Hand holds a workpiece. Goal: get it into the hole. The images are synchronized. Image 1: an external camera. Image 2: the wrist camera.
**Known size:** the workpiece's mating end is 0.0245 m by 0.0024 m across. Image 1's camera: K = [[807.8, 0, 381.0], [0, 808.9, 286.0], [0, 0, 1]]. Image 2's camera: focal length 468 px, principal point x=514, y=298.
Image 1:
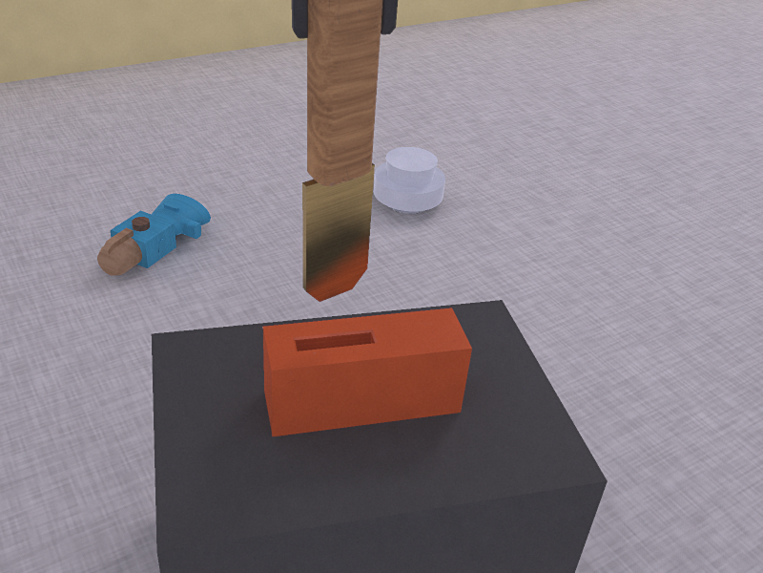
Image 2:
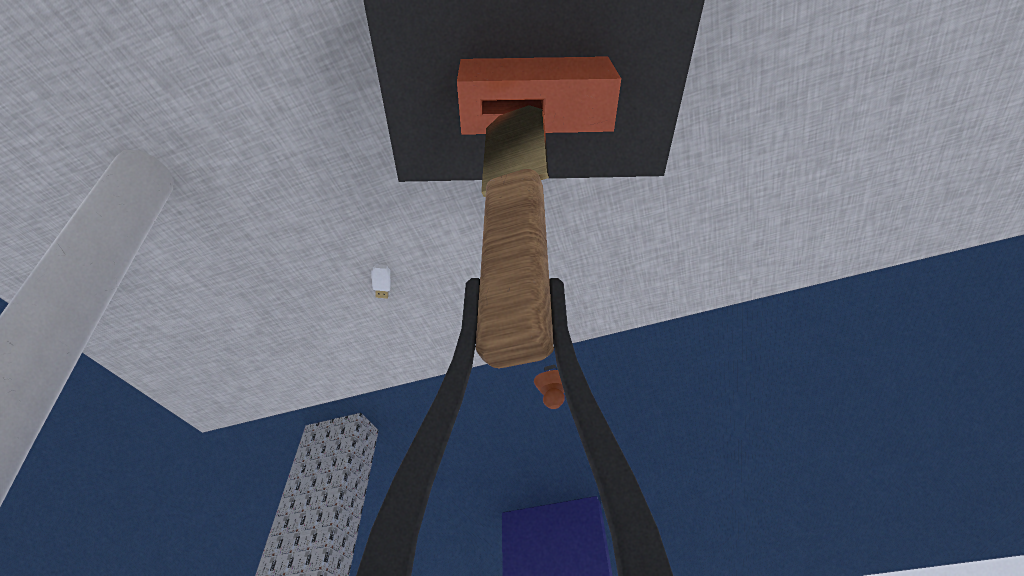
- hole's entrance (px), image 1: x=335, y=340
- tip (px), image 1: x=335, y=294
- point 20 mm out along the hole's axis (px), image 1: x=337, y=296
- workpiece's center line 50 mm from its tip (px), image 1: x=339, y=178
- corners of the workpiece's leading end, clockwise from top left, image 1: x=317, y=300, x=350, y=287, x=352, y=289, x=319, y=302
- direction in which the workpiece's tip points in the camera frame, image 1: [-0.06, 0.73, 0.68]
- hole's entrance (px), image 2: x=512, y=107
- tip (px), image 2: x=514, y=111
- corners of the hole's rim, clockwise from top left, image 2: x=481, y=101, x=543, y=99, x=543, y=113, x=482, y=114
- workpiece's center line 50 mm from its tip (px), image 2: x=514, y=181
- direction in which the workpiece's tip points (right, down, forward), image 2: [0.00, -0.76, 0.65]
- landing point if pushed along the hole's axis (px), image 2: x=513, y=96
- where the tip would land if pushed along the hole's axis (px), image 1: x=333, y=331
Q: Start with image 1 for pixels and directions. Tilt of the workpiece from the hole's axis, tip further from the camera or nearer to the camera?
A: further
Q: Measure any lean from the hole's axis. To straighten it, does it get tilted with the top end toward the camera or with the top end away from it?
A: Top away
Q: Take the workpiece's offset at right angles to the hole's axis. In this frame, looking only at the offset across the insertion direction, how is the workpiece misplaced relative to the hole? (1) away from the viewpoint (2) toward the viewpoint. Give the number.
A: 1
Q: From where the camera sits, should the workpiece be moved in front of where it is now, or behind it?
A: in front
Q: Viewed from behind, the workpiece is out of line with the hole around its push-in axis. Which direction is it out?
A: Counterclockwise
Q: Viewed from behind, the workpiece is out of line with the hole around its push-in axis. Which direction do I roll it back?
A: Clockwise
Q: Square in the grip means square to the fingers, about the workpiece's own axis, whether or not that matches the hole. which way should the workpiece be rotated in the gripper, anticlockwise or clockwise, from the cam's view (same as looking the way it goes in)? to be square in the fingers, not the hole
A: clockwise
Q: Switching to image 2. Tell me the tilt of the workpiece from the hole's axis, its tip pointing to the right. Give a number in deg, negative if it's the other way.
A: 2
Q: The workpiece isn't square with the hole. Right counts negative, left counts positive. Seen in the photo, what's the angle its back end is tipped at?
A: 2°
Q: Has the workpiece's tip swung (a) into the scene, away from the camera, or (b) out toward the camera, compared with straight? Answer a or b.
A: b
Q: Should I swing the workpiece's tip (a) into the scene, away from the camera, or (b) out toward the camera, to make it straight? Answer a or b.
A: a
